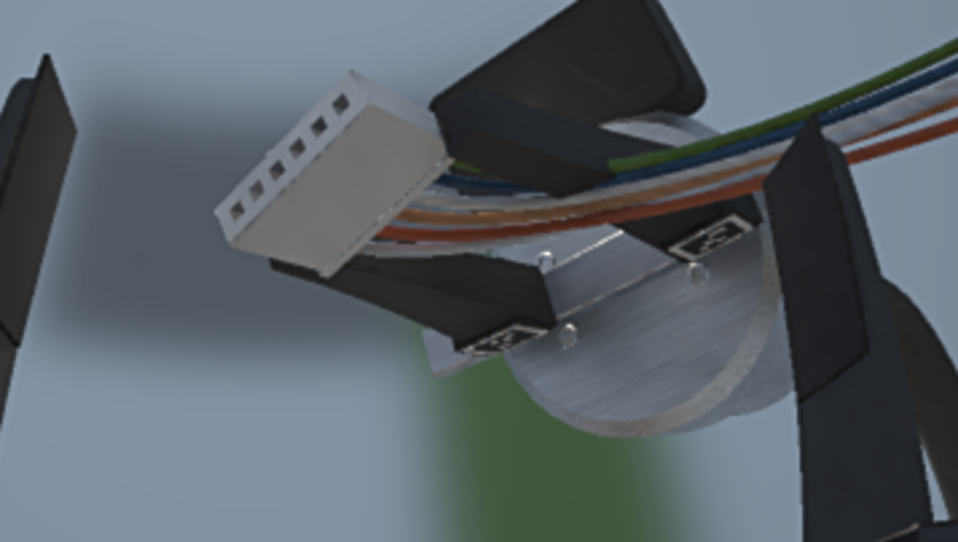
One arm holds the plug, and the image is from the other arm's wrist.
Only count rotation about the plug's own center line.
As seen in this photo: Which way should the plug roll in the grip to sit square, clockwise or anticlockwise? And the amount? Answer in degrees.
14.7° clockwise
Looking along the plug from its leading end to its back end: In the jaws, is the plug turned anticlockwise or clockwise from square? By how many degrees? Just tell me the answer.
14.7° anticlockwise
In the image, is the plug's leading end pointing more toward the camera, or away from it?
toward
